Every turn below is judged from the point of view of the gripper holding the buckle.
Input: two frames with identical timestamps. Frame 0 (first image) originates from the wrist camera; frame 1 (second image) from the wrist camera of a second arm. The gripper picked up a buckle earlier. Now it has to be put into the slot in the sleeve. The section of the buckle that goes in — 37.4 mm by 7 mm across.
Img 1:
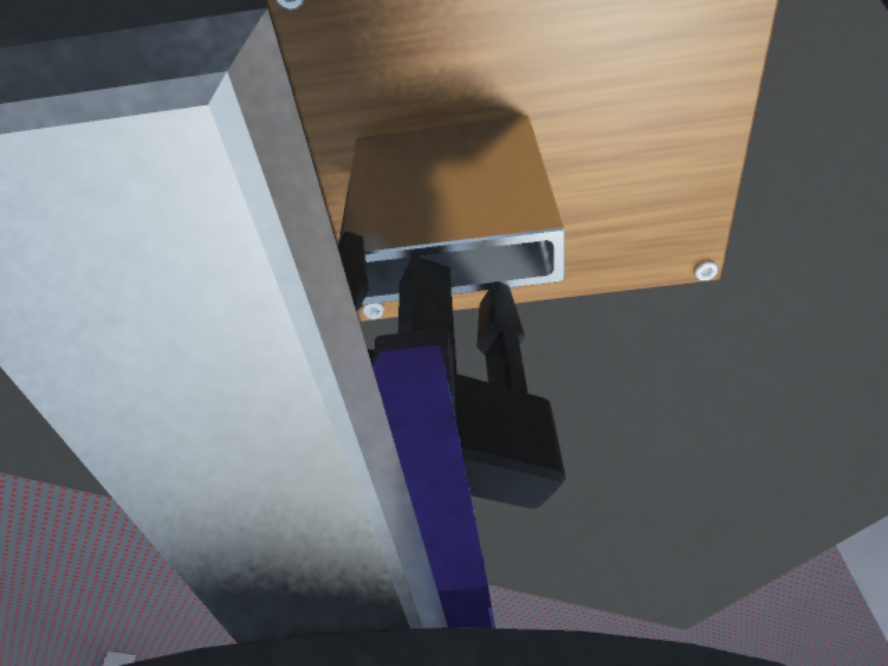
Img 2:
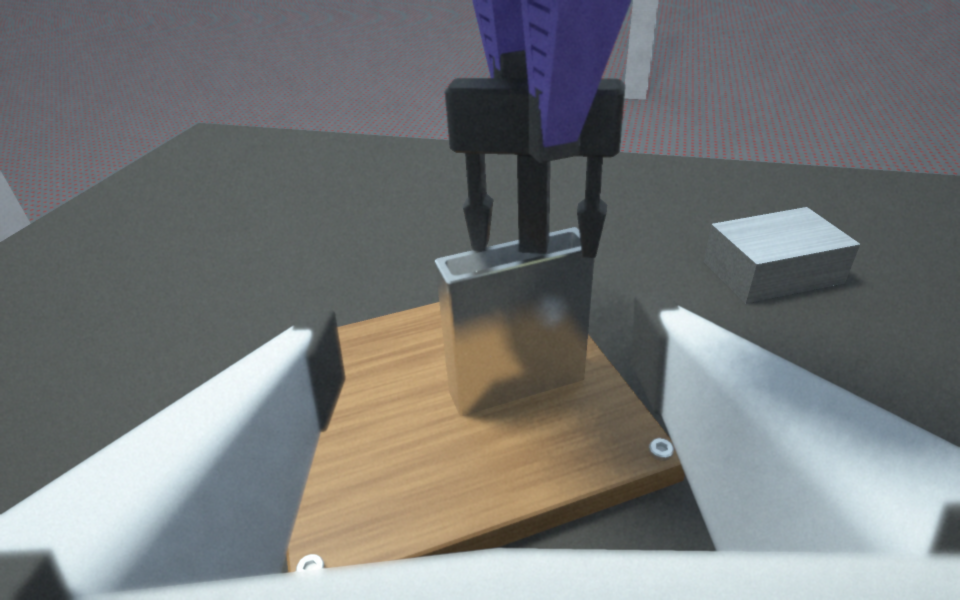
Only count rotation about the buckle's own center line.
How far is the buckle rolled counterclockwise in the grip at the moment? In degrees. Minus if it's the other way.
-31.2

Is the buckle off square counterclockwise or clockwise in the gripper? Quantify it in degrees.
31.2° clockwise
